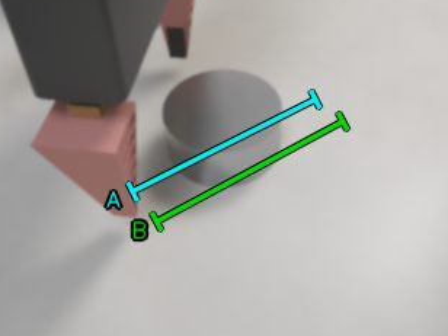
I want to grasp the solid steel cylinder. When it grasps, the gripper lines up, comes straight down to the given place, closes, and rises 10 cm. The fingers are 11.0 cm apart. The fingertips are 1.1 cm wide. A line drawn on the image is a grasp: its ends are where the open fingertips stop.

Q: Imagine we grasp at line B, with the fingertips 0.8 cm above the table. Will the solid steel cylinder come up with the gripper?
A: No
